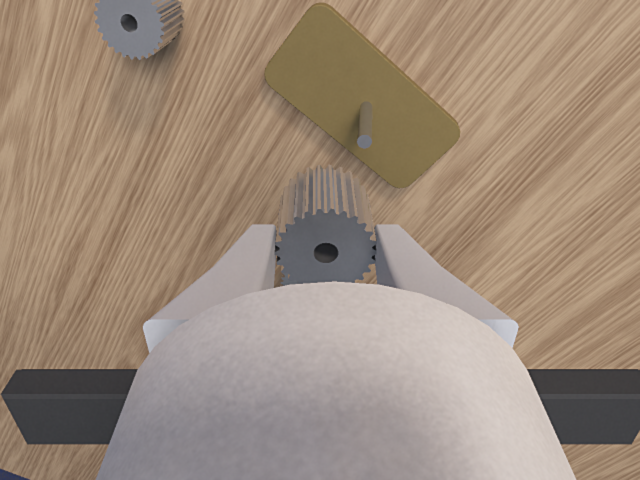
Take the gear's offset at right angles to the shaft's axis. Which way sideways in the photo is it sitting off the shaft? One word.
left

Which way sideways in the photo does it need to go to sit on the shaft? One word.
right

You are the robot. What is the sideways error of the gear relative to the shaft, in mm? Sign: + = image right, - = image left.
-10.1 mm

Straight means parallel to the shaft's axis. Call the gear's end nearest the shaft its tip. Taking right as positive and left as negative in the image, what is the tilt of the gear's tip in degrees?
-6°

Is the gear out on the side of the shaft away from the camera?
Yes
